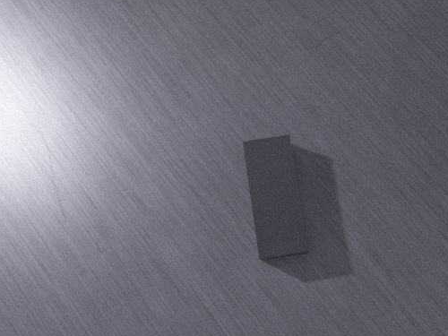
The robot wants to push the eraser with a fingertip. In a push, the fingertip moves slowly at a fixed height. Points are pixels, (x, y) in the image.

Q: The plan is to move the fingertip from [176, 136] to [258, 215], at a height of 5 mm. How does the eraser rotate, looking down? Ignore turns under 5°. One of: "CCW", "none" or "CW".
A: CCW
